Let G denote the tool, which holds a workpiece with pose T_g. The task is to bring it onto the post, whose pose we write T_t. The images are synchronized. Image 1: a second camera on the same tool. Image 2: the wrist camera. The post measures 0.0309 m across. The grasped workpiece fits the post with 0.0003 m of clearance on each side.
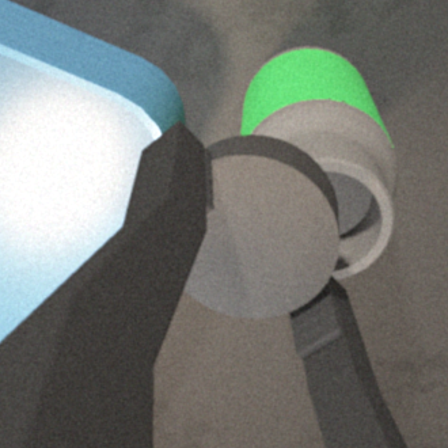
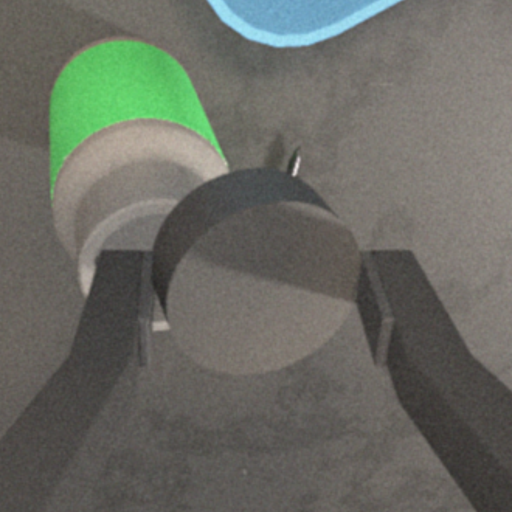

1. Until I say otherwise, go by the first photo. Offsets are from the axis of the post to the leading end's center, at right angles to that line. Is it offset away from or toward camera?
Toward

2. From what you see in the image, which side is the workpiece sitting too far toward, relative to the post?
The left

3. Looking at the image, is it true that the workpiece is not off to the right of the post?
Yes

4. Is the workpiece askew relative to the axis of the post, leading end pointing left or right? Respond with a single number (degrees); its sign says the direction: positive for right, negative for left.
5

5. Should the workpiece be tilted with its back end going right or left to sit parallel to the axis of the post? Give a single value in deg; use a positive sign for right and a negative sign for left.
5

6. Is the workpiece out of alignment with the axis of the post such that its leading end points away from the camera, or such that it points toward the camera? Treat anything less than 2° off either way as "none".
away

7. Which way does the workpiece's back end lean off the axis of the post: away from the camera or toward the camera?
toward
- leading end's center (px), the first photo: (253, 213)
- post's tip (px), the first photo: (323, 223)
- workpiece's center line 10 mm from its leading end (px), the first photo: (248, 234)
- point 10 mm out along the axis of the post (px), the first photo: (326, 246)
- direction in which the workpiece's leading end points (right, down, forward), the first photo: [0.19, -0.37, 0.91]
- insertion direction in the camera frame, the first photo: [0.10, -0.43, 0.90]
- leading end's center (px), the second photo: (243, 254)
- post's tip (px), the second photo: (158, 270)
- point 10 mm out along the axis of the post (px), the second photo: (165, 301)
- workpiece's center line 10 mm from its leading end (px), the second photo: (261, 283)
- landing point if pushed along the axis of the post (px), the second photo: (233, 230)
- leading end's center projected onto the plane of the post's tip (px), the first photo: (254, 196)
